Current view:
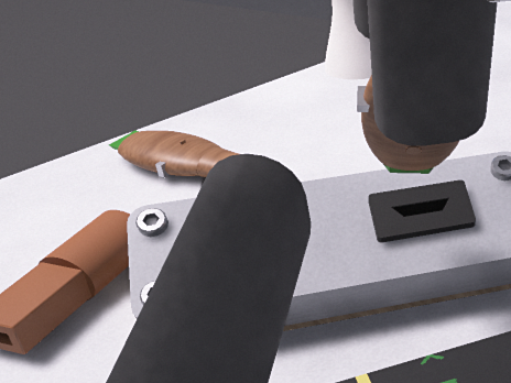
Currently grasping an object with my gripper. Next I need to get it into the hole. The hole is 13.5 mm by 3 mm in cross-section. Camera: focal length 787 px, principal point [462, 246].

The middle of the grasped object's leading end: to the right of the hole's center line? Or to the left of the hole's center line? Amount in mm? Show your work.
Tip at [409, 169], hole at [422, 207]
Gap along the axis ≈ 15.3 mm
Pushed straight in, it lands at [407, 209]
Its miss has a component of 14.4 px to the left
Scale that way ≈ 4.35 px/mm
Offset = 14.4 / 4.35 = 3.3 mm
Final answer: left, 3.3 mm
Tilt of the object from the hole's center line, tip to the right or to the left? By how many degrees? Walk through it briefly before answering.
Tip at [409, 169]
10 mm back along its center line: [411, 145]
If it were straight, that would be at [410, 139]
The difference has a component of 1.5 px to the right
At about 4.95 px/mm, that's 1.5 / 4.95 = 0.3 mm
Its tail end leans asin(0.3 / 10) = 2° that way, so its tip points to the left
Final answer: left, 2 degrees
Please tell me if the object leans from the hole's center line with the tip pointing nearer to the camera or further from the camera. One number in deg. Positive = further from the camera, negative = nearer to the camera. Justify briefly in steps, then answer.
Tip at [409, 169]
10 mm back along its center line: [411, 145]
If it were straight, that would be at [410, 139]
The difference has a component of 5.6 px nearer to the camera
At about 3.9 px/mm, that's 5.6 / 3.9 = 1.4 mm
Its tail end leans asin(1.4 / 10) = 8° that way, so its tip points further from the camera
Final answer: 8
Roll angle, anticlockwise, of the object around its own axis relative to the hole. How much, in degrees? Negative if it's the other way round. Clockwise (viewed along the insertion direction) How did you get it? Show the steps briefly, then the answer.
Across its tip, its midline runs from [384, 168] to [433, 169]
Matched to the hole, that would run from [385, 173] to [433, 165]
So it's rolled about 12° clockwise
Final answer: -12
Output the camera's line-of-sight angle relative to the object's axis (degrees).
28 degrees
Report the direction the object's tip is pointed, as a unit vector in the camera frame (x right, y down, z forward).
[-0.11, 0.38, 0.92]
